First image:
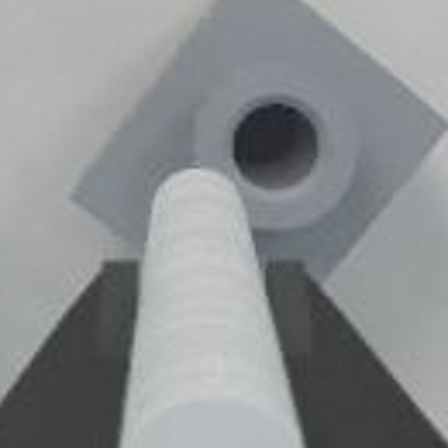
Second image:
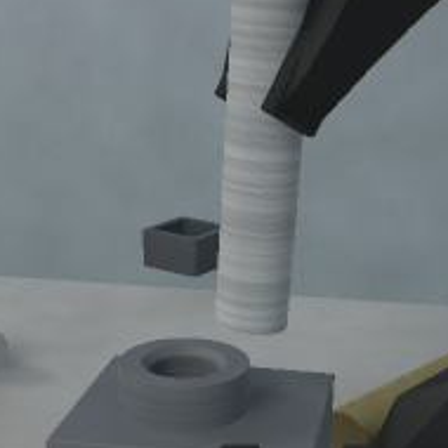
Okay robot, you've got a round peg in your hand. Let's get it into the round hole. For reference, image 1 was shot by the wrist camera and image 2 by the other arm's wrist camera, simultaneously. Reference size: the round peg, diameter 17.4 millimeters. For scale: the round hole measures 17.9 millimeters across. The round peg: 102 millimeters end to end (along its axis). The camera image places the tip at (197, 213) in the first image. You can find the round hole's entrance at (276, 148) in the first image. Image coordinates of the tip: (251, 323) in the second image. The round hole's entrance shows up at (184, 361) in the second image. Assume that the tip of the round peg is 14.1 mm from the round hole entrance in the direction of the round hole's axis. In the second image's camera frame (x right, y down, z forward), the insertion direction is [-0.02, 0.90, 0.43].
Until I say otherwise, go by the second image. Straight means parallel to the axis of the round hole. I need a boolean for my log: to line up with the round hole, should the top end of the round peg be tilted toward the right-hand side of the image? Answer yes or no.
no
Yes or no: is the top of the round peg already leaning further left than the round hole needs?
no
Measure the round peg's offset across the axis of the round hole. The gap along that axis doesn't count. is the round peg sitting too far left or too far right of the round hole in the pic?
too far right
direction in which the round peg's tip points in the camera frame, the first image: [0.01, -0.27, 0.96]
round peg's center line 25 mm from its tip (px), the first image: (199, 249)
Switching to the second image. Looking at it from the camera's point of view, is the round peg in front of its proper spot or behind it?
front
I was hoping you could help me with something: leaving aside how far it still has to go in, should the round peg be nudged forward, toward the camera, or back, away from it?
back
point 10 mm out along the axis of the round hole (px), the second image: (183, 324)
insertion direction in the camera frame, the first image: [0.00, -0.22, 0.98]
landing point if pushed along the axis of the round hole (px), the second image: (250, 377)
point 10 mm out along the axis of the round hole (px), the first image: (282, 155)
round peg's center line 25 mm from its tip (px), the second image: (258, 221)
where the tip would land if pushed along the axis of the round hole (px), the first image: (195, 200)
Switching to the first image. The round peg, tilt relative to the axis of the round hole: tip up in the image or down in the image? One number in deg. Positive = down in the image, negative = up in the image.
-3
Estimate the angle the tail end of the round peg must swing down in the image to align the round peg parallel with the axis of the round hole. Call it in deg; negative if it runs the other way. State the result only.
-3
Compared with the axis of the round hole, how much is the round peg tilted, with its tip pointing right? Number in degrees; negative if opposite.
+1
